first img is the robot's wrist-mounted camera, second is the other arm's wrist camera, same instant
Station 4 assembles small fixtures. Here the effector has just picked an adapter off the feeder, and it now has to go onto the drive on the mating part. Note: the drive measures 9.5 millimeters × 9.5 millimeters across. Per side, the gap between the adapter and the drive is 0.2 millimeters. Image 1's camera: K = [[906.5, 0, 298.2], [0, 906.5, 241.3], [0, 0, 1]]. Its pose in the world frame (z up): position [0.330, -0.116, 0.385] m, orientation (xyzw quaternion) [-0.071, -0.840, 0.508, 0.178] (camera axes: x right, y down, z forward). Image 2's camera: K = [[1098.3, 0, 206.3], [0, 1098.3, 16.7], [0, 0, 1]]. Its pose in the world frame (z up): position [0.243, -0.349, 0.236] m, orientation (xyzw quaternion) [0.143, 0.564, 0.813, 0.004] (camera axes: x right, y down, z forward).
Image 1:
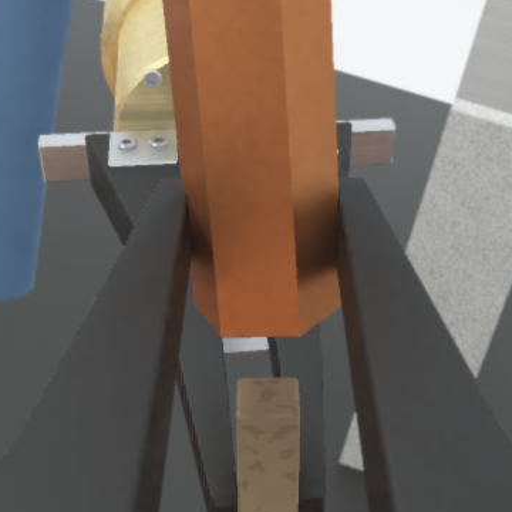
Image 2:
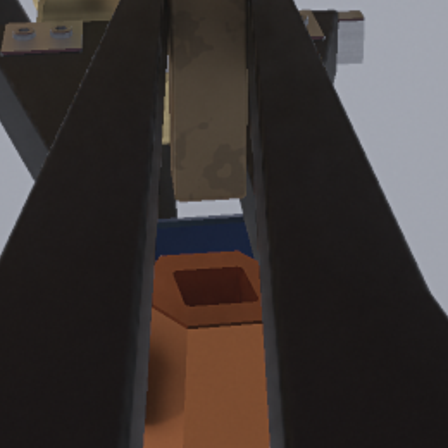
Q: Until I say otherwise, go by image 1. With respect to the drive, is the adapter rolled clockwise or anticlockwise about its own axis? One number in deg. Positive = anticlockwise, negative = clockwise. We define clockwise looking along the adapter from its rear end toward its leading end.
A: -7
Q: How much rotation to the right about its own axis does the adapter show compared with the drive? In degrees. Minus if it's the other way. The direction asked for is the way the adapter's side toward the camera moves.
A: -7
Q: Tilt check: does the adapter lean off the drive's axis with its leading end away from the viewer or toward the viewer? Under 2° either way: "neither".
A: toward
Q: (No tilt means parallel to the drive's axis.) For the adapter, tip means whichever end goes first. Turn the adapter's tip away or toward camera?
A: away
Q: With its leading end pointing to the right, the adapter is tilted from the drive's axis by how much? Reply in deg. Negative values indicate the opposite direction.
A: 4
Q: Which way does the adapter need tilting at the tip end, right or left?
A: Left
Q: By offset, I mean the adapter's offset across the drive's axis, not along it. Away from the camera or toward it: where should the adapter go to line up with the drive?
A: Toward it
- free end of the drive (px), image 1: (268, 394)
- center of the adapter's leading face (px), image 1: (268, 307)
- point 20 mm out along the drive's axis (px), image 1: (268, 283)
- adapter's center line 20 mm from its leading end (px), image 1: (259, 183)
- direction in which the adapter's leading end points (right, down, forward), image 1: [0.05, 0.92, 0.39]
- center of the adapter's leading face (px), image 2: (214, 285)
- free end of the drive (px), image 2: (207, 184)
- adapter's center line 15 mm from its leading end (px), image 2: (210, 385)
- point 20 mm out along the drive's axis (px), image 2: (209, 307)
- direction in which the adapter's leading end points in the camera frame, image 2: [0.04, -0.97, -0.25]
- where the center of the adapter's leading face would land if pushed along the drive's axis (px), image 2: (214, 213)
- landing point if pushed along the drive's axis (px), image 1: (268, 365)
